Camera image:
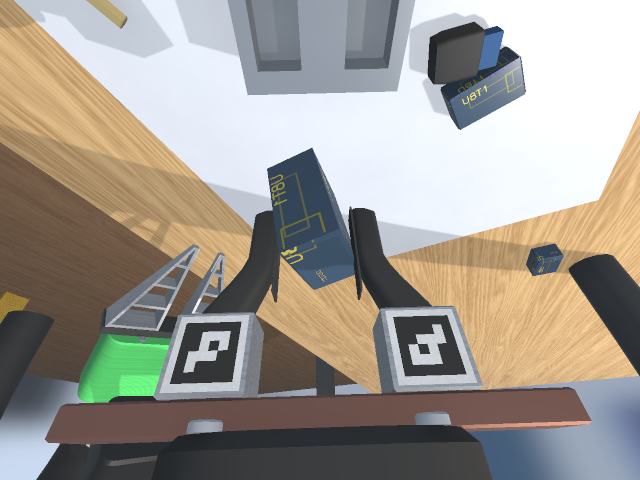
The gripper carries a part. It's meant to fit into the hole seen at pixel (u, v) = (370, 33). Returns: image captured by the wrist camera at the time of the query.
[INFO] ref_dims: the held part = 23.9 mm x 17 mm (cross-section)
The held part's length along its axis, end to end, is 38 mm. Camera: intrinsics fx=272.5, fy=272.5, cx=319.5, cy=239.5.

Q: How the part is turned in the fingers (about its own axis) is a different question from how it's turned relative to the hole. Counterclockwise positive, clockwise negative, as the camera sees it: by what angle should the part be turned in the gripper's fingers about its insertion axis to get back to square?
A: -20°

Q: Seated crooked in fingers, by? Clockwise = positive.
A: -20°

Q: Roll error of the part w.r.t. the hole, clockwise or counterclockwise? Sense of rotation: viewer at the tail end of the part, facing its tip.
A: Counterclockwise

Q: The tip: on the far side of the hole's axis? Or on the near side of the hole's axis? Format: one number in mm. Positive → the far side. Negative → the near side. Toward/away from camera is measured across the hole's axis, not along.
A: 24

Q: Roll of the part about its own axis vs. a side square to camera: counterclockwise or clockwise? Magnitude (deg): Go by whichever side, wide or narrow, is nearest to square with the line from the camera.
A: Counterclockwise, 12°
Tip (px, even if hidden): (302, 181)
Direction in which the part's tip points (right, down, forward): [-0.20, -0.76, 0.61]
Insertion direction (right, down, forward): [-0.03, -0.78, 0.62]
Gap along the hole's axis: 57 mm
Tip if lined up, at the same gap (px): (398, 96)
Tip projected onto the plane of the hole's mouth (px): (304, 107)
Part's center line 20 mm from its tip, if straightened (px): (302, 220)
